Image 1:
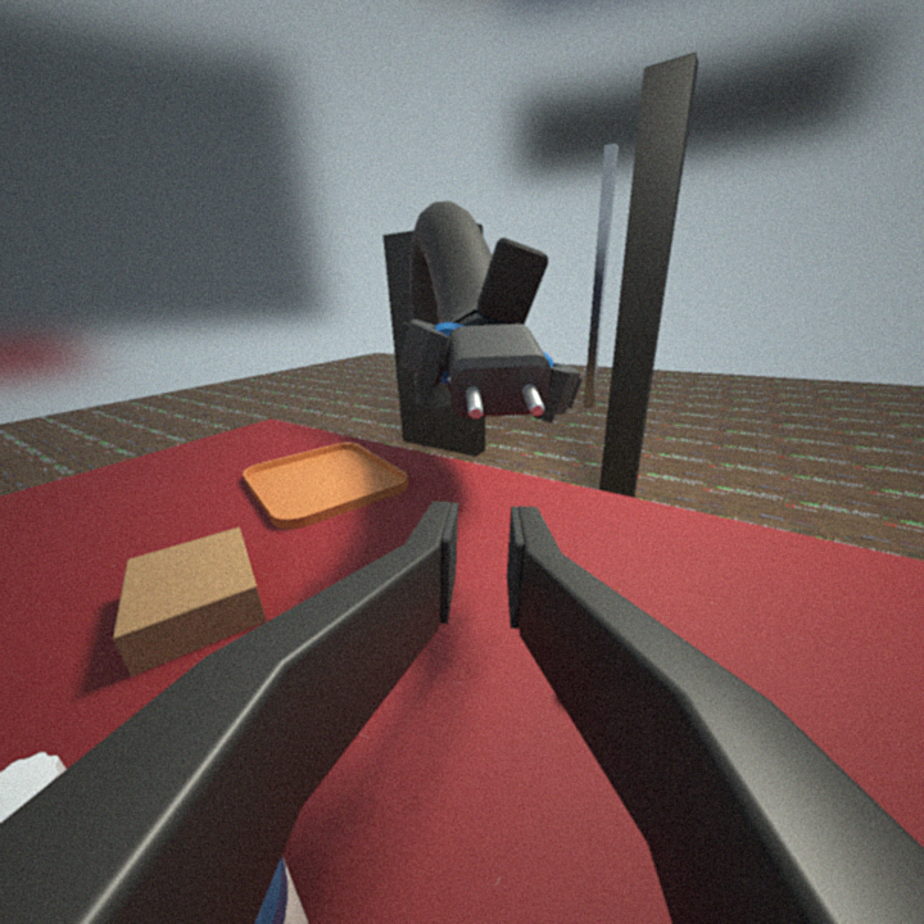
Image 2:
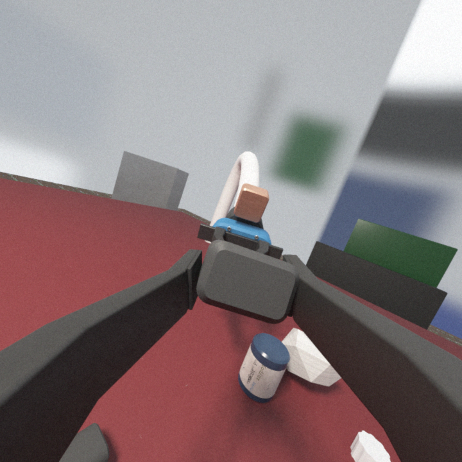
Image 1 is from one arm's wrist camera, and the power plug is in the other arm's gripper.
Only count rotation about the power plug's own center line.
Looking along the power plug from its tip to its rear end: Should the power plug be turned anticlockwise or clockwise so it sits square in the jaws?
clockwise

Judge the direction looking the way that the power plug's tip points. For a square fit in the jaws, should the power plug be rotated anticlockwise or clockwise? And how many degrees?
anticlockwise, 16°

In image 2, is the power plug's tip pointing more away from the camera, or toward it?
away
